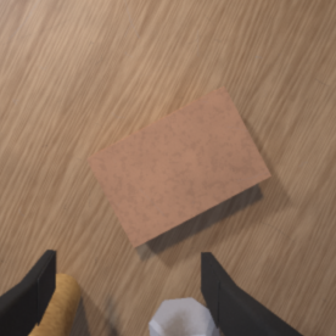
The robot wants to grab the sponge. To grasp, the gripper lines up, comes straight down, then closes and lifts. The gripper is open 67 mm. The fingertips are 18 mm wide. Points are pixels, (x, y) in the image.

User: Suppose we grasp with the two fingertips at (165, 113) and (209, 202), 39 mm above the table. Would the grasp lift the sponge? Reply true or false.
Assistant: false
